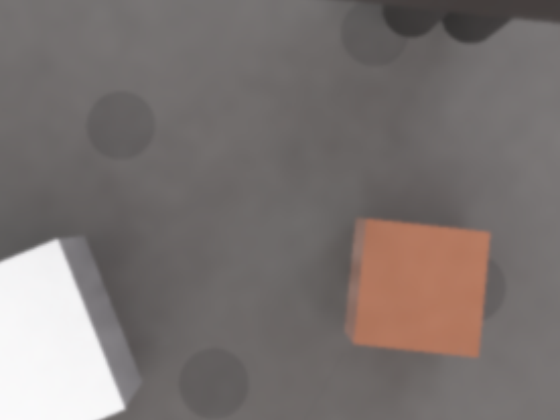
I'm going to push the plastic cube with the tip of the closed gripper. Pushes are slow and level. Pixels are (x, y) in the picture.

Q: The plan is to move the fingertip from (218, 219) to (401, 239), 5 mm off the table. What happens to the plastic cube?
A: It slides, and turns clockwise by about 25° (seen from above).
